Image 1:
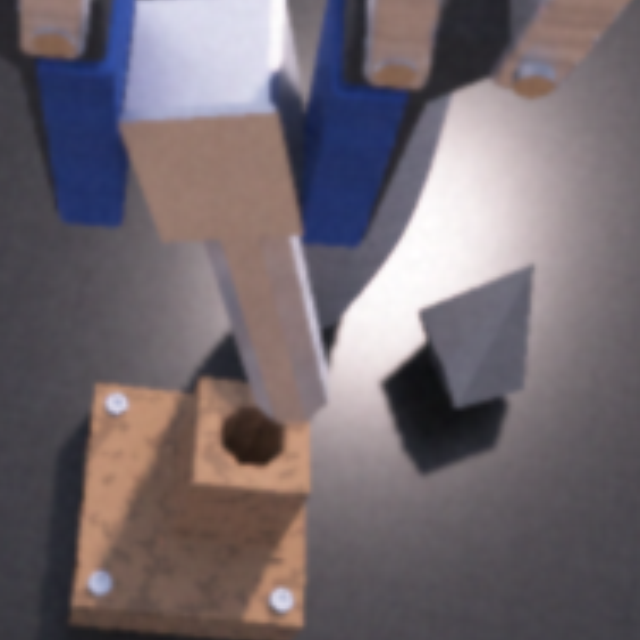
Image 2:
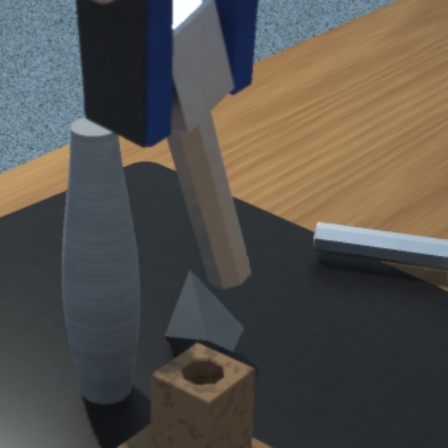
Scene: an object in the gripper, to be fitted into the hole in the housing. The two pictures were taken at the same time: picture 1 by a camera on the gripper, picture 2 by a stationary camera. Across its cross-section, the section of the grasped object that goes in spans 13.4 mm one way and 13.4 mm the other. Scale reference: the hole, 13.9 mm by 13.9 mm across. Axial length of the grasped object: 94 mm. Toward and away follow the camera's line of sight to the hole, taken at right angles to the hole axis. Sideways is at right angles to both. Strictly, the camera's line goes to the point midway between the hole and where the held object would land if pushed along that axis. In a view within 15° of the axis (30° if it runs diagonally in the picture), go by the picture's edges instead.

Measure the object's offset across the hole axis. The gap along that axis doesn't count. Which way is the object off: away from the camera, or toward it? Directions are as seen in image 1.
toward
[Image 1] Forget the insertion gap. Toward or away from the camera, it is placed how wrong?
Too much toward the camera
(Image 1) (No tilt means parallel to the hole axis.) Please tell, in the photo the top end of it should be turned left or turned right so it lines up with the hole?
right
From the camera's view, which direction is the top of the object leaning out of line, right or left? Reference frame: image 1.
Left
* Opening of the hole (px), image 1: (253, 435)
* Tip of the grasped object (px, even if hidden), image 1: (292, 392)
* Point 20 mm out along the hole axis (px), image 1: (271, 395)
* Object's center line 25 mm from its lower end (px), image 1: (274, 324)
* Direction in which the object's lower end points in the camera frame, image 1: [0.16, 0.49, 0.86]
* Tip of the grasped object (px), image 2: (229, 273)
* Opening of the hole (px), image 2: (203, 371)
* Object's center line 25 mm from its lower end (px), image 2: (213, 214)
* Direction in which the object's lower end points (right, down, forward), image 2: [0.20, 0.62, 0.76]
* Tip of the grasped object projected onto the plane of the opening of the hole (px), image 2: (225, 381)
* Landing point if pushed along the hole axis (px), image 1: (252, 475)
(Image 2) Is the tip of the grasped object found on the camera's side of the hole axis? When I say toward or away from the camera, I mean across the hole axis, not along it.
Yes
